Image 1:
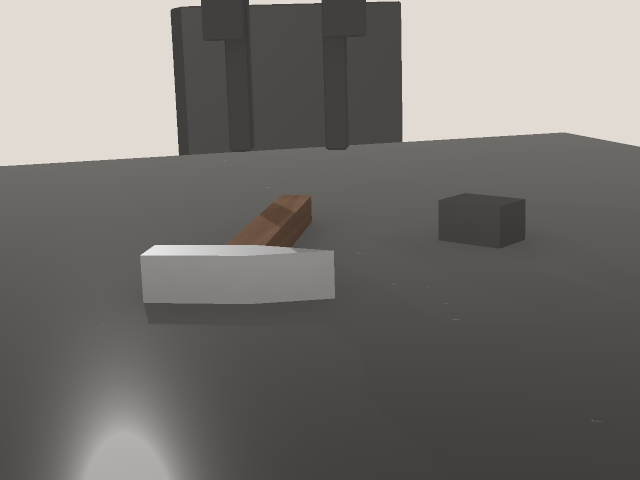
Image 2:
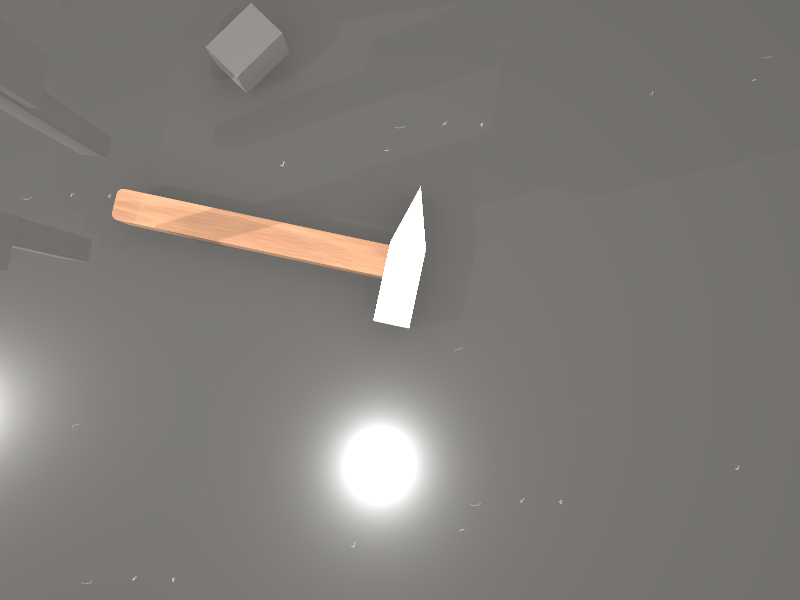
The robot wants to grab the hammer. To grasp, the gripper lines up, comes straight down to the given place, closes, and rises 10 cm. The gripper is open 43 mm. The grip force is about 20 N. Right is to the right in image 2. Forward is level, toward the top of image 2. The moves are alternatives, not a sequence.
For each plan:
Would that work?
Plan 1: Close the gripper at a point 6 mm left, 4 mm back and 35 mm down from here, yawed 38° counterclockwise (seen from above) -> No.
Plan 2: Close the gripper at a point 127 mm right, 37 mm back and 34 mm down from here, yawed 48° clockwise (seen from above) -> No.
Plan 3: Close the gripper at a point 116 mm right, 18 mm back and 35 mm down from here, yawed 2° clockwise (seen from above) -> Yes.
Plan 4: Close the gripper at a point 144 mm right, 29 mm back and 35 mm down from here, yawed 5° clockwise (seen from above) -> Yes.
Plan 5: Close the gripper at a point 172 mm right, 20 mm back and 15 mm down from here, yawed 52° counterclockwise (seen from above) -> No.
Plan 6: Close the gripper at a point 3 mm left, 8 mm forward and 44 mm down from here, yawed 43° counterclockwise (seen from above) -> No.
